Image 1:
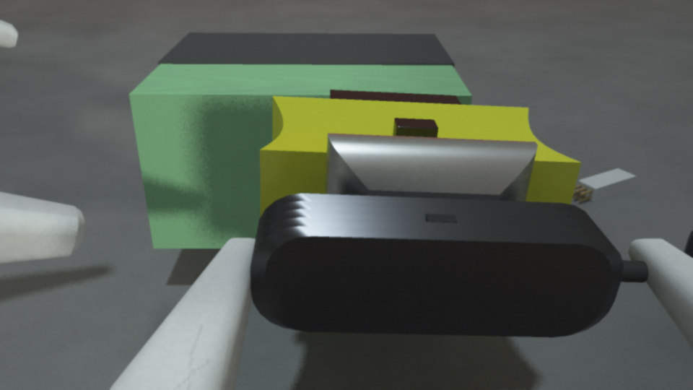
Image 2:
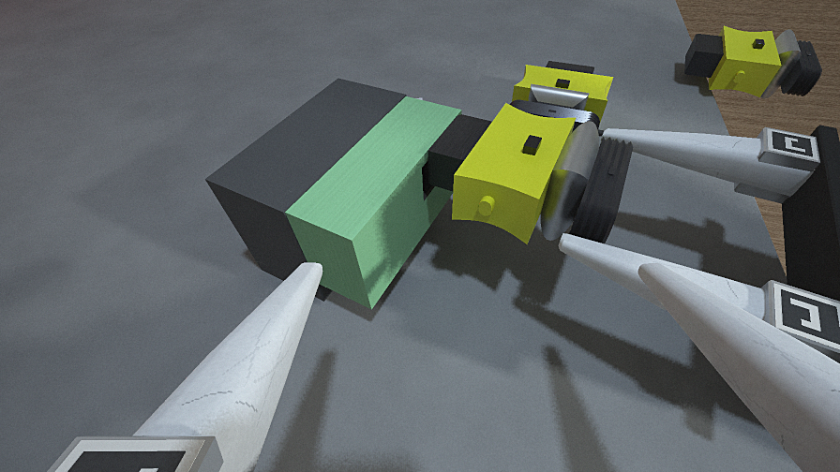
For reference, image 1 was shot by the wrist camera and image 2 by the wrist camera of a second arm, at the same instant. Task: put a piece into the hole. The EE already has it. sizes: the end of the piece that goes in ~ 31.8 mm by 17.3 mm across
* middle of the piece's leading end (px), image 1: [389, 122]
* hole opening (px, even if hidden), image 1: [383, 148]
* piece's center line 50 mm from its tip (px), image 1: [417, 216]
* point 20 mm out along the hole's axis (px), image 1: [389, 181]
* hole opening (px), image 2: [440, 162]
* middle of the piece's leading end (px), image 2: [443, 148]
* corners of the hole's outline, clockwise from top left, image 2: [455, 127], [455, 158], [424, 198], [422, 168]
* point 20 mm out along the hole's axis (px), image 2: [481, 175]
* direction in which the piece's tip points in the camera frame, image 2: [-0.89, -0.32, 0.34]
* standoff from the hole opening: 0.9 mm
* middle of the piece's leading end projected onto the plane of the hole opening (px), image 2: [441, 147]
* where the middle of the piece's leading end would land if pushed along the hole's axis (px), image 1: [389, 121]
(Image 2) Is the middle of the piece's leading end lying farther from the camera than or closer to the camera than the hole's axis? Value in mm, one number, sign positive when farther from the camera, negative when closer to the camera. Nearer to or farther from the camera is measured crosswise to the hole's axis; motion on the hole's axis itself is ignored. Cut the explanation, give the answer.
-4.1
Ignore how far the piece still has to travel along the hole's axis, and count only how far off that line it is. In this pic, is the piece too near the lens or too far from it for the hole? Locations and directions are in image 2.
Too near
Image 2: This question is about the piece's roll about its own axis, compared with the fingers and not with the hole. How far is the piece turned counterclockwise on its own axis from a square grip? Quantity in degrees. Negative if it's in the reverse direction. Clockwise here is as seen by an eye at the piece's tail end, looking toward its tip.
-3
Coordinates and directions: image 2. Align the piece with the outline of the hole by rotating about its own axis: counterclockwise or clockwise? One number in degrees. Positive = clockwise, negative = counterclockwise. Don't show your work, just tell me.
-3
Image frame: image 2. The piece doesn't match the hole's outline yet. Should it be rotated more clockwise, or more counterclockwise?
It should be rotated more counterclockwise.
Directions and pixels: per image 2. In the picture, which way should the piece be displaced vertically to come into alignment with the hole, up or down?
Down
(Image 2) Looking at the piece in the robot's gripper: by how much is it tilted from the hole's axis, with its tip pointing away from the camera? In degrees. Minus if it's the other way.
-1
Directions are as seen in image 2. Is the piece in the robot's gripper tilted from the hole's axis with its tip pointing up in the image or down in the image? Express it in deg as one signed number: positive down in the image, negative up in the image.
1
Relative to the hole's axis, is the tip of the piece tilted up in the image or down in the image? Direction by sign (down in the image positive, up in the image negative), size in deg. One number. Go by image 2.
1
